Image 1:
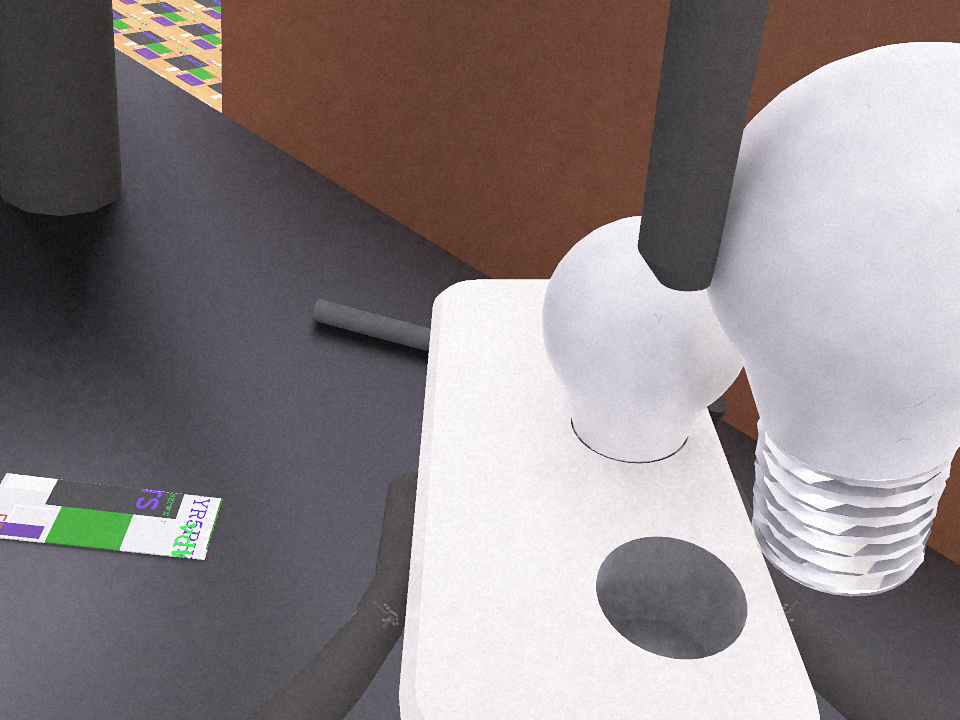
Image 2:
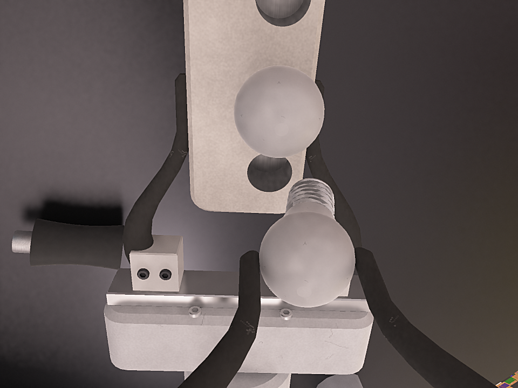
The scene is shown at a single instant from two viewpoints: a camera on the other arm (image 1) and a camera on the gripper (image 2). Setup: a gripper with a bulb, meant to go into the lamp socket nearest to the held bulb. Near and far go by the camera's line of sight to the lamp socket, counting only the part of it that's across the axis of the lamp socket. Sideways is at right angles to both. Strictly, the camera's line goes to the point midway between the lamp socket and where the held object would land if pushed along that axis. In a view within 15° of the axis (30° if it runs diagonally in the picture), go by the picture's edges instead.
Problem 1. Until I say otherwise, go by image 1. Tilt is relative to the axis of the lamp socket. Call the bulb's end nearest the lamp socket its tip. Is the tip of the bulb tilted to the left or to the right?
The tip is tilted to the right.
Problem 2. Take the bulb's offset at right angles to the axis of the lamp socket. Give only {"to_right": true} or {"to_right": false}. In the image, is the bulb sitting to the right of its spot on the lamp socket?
{"to_right": true}
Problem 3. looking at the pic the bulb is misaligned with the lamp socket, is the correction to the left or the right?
to the left
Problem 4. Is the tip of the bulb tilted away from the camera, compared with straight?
Yes
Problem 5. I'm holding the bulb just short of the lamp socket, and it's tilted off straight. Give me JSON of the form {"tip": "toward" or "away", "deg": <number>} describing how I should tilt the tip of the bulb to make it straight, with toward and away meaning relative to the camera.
{"tip": "toward", "deg": 5}
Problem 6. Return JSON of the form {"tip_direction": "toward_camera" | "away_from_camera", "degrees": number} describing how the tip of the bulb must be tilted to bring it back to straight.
{"tip_direction": "toward_camera", "degrees": 5}
